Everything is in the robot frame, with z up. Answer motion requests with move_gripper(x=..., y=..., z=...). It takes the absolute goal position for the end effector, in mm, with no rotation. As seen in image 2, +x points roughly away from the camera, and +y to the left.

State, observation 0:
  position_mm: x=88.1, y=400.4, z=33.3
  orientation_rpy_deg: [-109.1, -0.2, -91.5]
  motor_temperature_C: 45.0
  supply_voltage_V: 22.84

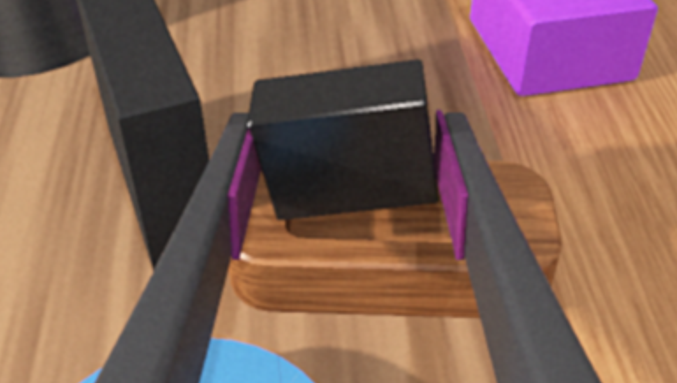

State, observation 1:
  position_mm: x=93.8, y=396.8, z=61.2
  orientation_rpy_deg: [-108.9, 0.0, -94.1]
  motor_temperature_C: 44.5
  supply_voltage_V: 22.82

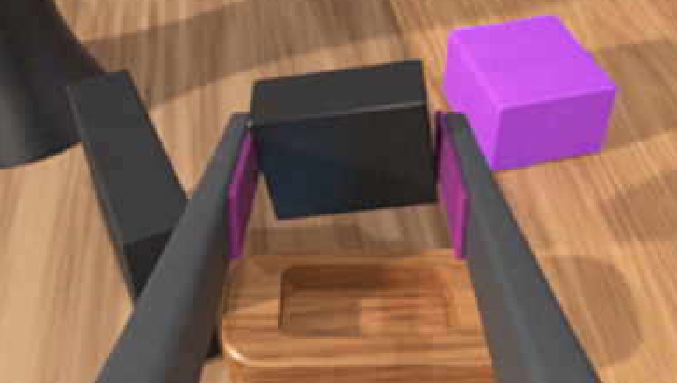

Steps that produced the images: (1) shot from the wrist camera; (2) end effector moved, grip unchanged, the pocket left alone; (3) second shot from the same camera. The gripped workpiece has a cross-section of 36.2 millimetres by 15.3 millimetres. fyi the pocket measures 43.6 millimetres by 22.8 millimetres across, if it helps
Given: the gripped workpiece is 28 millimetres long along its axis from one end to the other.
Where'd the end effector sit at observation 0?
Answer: x=88.1, y=400.4, z=33.3

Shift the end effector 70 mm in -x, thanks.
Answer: move_gripper(x=23.8, y=396.8, z=61.2)
